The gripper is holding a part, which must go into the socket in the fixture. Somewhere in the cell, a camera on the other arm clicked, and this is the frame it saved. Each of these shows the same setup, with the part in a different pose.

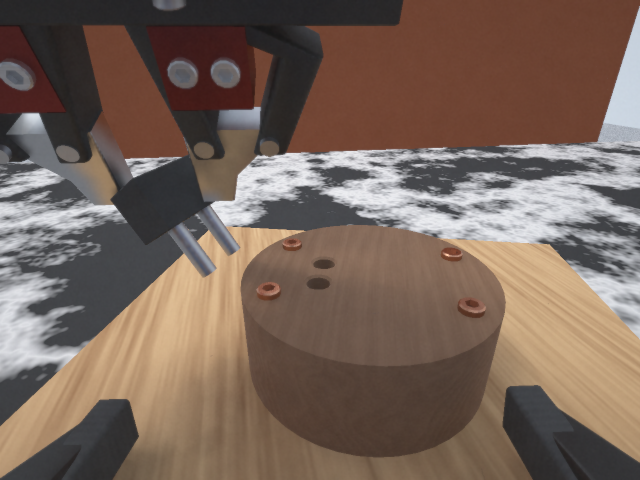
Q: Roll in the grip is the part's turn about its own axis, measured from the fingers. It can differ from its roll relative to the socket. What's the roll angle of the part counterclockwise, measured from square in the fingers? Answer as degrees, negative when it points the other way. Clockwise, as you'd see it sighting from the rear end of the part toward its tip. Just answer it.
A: -33
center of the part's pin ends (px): (222, 261)
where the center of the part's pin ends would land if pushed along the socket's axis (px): (224, 277)
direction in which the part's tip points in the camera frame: [0.53, 0.82, 0.23]
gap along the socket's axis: 5 mm

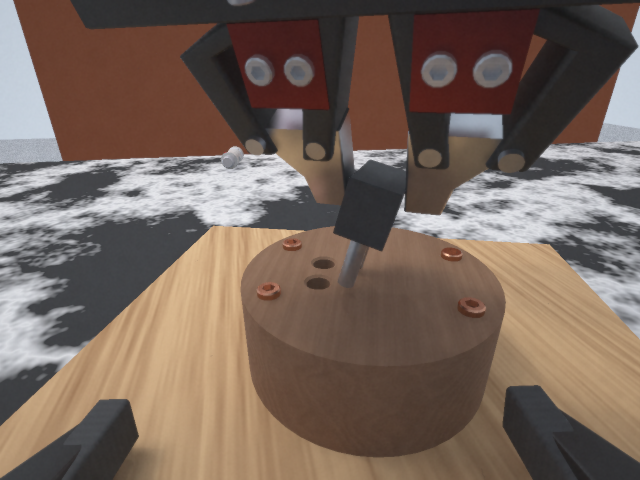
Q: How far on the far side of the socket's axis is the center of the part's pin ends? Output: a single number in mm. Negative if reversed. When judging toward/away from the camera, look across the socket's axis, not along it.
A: -5
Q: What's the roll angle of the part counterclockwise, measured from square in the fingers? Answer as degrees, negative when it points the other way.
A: 0
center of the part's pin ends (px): (350, 273)
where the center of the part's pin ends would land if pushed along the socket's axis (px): (350, 281)
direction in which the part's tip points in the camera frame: [-0.24, 0.86, 0.44]
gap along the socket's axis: 3 mm

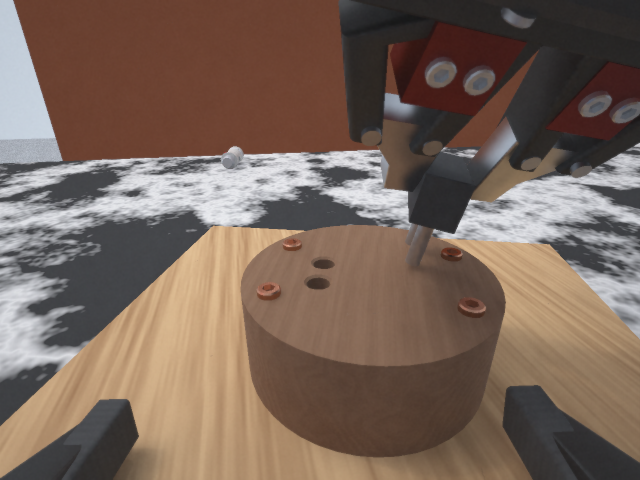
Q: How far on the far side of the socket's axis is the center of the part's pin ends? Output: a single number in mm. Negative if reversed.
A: +13
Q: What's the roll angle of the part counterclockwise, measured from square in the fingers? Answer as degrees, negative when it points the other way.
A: -18
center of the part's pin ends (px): (412, 252)
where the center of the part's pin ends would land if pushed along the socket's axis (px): (411, 258)
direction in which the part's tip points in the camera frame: [-0.19, 0.83, 0.52]
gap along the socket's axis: 2 mm
